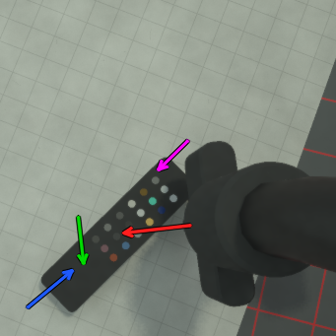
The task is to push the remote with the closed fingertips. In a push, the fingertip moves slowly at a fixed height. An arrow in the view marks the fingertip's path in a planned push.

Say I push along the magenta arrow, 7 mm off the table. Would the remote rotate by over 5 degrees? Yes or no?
No
